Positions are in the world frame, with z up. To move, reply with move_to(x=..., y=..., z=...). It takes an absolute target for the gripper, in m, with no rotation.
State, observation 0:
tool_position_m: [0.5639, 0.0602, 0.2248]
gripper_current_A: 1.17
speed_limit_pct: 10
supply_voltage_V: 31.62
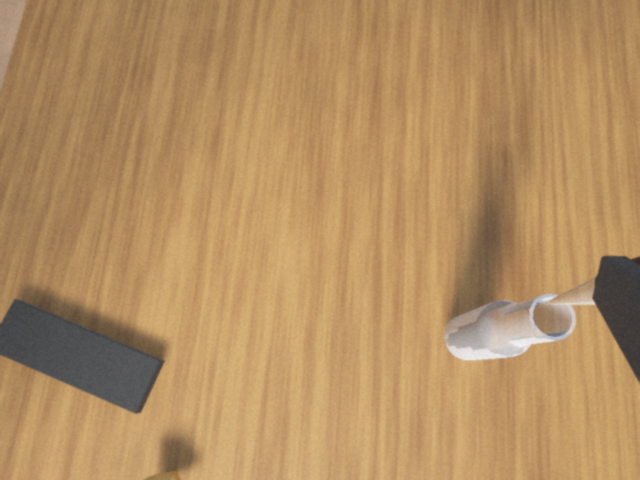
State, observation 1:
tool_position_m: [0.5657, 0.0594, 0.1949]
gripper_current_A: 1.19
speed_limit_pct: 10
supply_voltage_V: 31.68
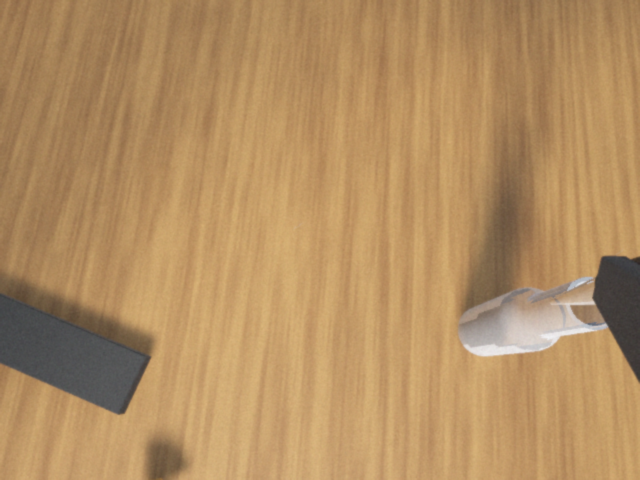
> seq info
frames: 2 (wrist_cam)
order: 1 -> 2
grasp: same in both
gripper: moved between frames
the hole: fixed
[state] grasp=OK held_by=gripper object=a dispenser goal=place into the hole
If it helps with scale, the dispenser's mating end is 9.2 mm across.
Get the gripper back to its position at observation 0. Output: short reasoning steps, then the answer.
Now at [0.5657, 0.0594, 0.1949]
Move by [-0.0018, 0.0008, 0.0299]
x: 0.5657 - 0.0018 = 0.5639
y: 0.0594 + 0.0008 = 0.0602
z: 0.1949 + 0.0299 = 0.2248
=> move_to(x=0.5639, y=0.0602, z=0.2248)
